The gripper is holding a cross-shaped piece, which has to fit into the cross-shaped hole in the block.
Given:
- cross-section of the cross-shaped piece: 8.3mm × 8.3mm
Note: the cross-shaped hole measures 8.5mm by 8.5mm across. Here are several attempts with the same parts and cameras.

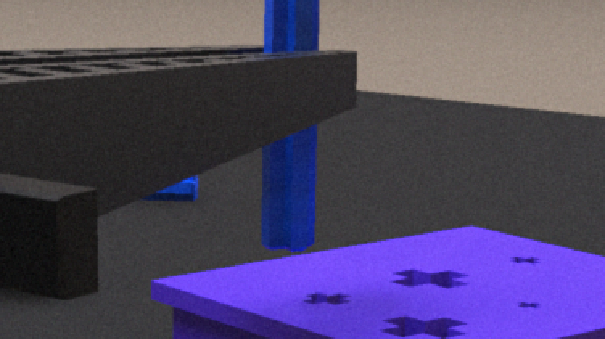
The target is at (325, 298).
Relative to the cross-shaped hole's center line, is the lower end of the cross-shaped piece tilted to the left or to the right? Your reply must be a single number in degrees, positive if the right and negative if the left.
0
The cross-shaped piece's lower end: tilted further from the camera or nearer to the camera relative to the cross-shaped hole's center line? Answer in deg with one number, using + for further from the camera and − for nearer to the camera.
0
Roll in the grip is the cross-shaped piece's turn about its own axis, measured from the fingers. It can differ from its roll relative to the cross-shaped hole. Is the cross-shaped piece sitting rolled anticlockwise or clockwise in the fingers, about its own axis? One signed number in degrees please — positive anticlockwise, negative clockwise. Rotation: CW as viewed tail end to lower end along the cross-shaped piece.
-26
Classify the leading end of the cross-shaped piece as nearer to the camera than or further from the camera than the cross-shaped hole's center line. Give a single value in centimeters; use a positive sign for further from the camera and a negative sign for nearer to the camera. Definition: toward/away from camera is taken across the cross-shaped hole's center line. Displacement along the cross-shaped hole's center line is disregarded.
-0.47

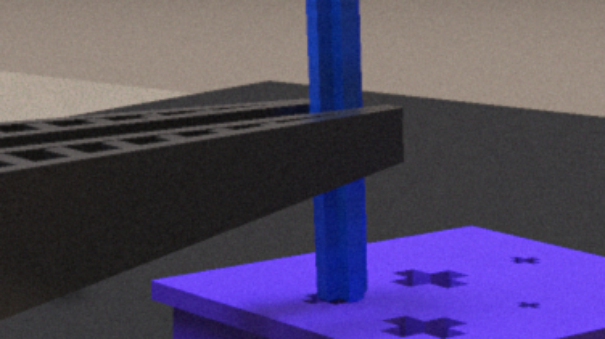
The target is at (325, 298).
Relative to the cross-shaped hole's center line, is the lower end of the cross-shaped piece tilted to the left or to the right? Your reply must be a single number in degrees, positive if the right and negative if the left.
3
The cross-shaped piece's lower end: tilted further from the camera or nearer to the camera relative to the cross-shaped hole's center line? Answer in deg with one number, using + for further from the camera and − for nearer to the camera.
5
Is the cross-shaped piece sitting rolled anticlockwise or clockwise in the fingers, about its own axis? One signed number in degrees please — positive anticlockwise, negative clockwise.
-6
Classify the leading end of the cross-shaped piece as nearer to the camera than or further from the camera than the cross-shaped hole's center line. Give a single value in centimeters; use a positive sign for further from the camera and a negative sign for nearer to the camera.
-0.11

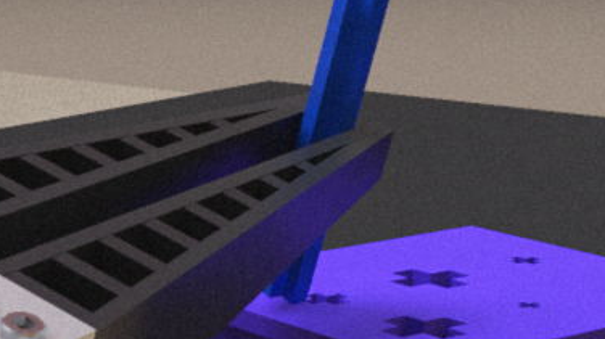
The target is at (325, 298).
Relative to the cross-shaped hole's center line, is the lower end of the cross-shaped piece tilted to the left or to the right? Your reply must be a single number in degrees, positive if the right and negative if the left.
-13
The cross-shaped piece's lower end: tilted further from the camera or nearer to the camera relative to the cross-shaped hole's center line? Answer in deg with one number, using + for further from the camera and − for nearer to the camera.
16
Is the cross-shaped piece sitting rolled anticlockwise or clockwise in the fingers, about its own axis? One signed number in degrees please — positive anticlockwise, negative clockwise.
-22
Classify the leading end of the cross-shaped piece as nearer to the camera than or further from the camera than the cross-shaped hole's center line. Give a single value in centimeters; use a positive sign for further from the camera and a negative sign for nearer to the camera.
-0.52

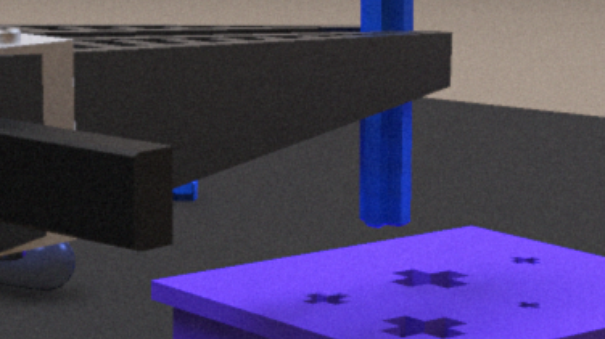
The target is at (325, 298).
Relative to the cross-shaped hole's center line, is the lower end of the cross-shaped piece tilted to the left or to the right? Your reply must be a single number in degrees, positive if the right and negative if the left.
1
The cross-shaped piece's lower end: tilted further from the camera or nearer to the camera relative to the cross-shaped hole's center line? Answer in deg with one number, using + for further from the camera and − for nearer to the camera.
2
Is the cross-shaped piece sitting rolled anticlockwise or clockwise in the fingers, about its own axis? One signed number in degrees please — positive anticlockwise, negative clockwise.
7
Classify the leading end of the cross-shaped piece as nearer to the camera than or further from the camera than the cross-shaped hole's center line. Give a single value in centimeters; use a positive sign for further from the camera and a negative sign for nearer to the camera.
0.70

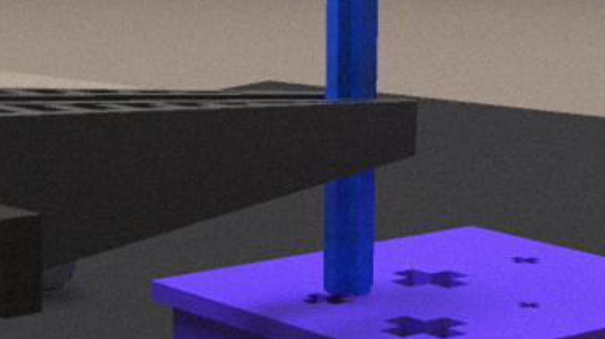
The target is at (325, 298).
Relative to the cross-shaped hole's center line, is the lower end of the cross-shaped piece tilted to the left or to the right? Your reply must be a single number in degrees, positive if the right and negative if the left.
1
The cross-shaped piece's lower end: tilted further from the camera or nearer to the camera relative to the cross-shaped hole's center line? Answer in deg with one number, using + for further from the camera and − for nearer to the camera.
2
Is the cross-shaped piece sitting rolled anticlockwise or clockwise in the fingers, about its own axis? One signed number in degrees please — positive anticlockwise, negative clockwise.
-8
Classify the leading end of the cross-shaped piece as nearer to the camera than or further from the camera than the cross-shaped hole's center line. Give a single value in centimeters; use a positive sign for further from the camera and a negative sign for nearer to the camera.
0.07

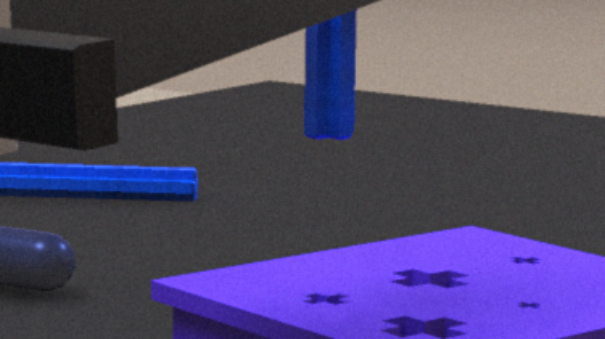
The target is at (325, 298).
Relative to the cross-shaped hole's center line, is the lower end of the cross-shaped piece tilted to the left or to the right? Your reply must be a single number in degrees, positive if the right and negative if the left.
0
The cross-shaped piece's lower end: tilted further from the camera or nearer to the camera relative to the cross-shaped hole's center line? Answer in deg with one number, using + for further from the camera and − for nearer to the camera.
0
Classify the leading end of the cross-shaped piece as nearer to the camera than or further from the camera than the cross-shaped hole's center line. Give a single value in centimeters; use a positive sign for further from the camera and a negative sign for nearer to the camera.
0.00

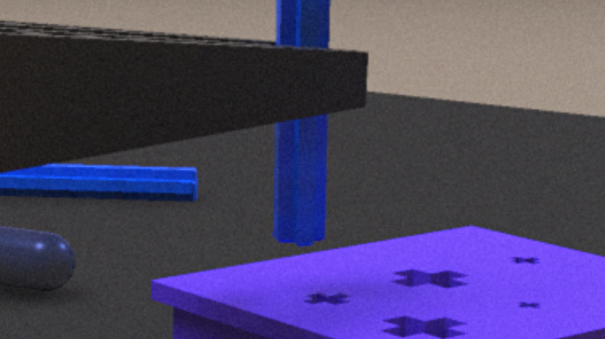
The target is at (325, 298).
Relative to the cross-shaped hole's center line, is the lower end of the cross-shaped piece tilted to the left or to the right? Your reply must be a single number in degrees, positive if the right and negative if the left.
0
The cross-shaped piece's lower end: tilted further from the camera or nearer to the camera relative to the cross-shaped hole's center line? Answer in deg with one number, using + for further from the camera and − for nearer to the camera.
4
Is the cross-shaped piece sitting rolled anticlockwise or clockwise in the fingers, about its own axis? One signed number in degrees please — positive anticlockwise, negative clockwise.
-25
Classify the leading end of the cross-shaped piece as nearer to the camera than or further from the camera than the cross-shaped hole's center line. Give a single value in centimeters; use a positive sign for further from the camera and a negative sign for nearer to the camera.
0.52

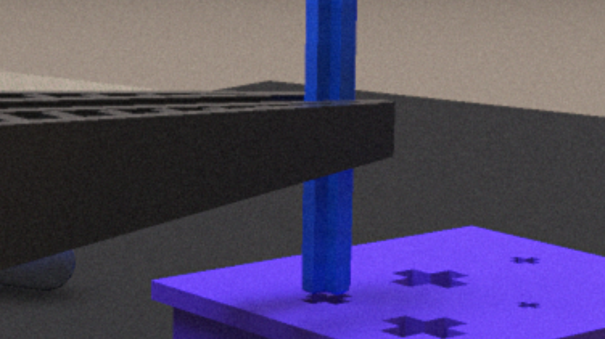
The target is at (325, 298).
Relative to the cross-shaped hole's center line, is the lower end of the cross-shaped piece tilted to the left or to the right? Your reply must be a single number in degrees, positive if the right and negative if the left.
0
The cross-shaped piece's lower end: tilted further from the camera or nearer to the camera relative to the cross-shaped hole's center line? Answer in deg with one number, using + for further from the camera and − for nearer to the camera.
0
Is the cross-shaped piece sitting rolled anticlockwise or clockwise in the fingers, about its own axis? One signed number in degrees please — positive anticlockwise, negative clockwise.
0
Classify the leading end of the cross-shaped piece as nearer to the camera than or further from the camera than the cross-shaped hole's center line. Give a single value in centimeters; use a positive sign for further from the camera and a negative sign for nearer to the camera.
0.00
